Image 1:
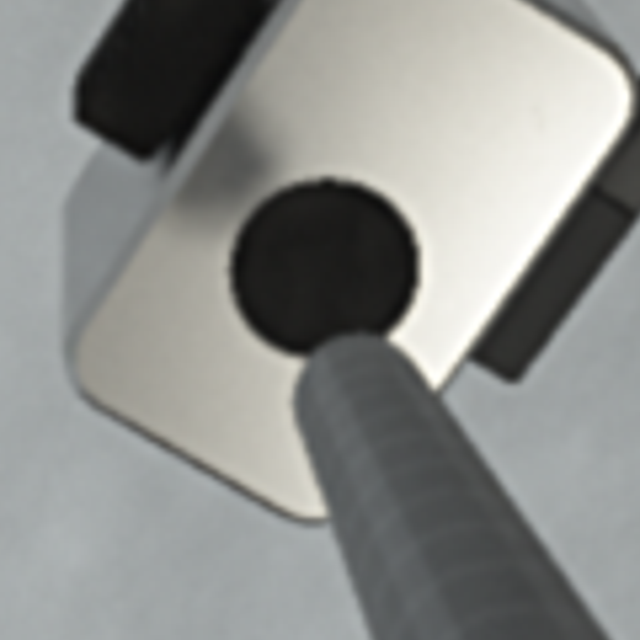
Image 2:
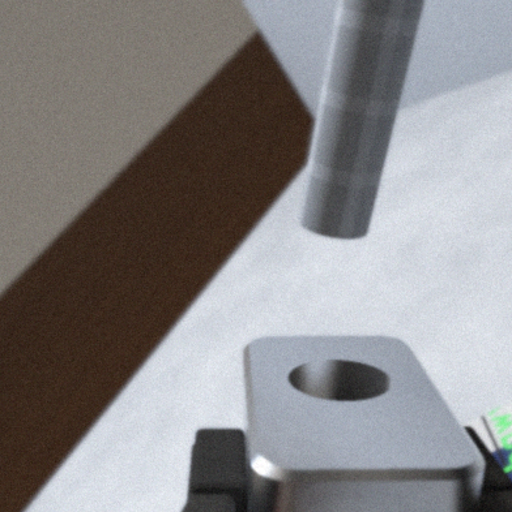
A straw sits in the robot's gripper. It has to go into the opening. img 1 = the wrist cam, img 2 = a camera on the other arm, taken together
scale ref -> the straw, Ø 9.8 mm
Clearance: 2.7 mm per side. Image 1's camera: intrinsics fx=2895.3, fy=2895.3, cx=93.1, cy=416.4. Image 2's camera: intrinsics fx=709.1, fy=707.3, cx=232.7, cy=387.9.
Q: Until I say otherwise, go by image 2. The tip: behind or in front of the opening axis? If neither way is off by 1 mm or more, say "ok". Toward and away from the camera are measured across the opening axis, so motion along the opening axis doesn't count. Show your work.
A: Image 2: tip at (332, 225), opening at (339, 379)
Image 1: tip at (360, 402), opening at (325, 270)
Let g be the gap along the axis, d the offset away from image 2's camera, and s the offset to the right in image 2
s ≈ -2.2 mm
In image 2 it looks 21.1 mm out along the axis: 0.92 g + 0.4 d = 21.1
In image 1 it looks -0.2 mm across the axis (right is positive): -0.85 d - 0.53 s = -0.2
Solving: g = 22.2 mm, d = 1.6 mm
=> behind

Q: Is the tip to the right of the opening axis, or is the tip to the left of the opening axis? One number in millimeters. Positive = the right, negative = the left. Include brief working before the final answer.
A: Tip at (332, 225), opening at (339, 379)
Gap along the axis ≈ 22.3 mm
Pushed straight in, it lands at (324, 373)
Its miss has a component of 15.0 px to the left
Scale that way ≈ 6.76 px/mm
Offset = 15.0 / 6.76 = 2.2 mm
=> -2.2

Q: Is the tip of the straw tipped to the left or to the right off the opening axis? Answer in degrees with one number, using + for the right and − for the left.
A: -9

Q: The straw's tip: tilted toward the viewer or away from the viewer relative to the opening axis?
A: away
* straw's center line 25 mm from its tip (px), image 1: (392, 463)
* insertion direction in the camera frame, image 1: [-0.01, -0.35, 0.94]
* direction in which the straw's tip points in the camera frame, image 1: [0.01, -0.16, 0.99]
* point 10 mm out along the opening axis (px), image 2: (343, 315)
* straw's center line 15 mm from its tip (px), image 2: (357, 112)
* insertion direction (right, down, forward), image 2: [0.00, 0.91, 0.42]
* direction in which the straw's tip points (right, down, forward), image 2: [-0.13, 0.83, 0.55]
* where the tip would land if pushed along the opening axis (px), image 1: (331, 303)

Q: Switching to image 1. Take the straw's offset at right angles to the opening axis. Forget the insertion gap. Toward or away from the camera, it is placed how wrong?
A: Too far away from the camera

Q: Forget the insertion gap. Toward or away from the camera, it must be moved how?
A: Toward the camera
